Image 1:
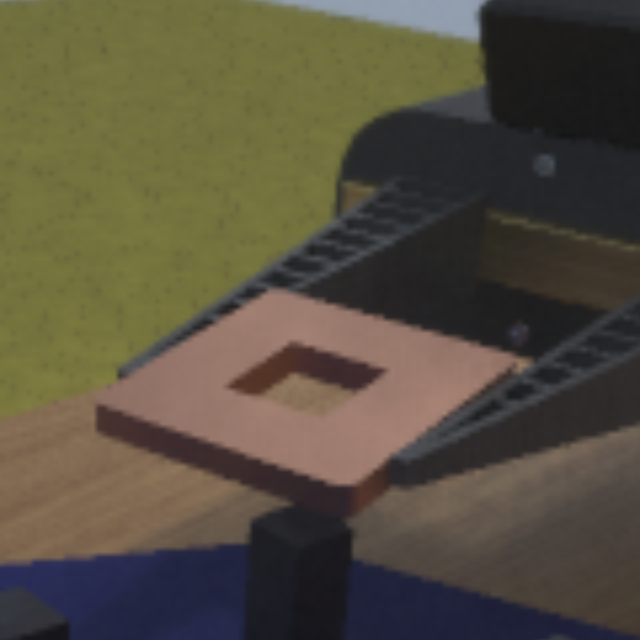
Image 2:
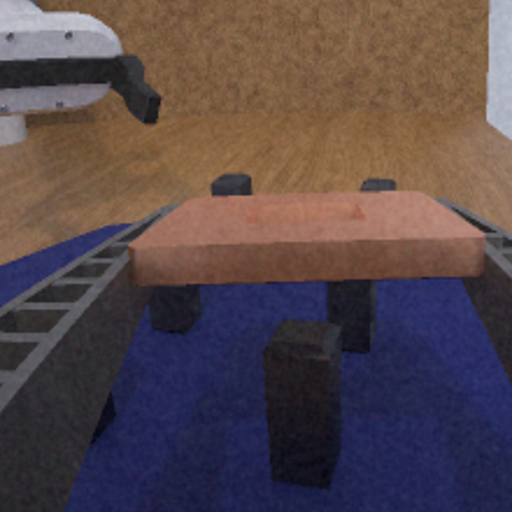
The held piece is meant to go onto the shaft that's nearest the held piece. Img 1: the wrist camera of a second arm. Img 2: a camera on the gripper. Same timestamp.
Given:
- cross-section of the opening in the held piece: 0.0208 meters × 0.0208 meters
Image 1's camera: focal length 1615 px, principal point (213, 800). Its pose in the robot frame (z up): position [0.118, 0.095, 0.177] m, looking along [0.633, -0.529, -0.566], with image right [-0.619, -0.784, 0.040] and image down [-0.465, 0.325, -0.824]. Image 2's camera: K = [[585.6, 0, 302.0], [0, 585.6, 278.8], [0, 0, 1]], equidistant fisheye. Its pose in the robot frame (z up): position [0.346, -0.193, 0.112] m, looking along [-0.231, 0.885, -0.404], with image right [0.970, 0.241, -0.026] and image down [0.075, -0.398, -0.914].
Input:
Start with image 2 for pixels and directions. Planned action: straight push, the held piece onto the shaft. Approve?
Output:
Not yet. Tilt the held piece's rear end 8 degrees nearer to the camera, pivoting on its lower end. Roll it 14 degrees clockwise, as seen from its rear end. Then slide it straight on.
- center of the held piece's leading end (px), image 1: (307, 410)
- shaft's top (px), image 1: (302, 515)
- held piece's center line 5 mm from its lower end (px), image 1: (306, 384)
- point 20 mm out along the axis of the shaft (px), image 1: (310, 410)
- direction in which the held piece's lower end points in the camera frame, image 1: [0.04, 0.75, 0.66]
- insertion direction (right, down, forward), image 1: [-0.04, 0.82, 0.57]
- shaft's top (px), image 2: (303, 331)
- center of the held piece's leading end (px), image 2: (306, 243)
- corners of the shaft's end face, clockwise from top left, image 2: (286, 318), (330, 322), (320, 345), (274, 340)
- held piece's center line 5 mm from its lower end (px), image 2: (306, 217)
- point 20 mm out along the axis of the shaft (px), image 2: (300, 239)
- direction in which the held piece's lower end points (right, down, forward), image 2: [0.03, 0.96, 0.27]
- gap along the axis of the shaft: 19 mm
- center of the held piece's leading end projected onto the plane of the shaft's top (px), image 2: (309, 332)
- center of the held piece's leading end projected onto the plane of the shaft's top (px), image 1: (299, 512)
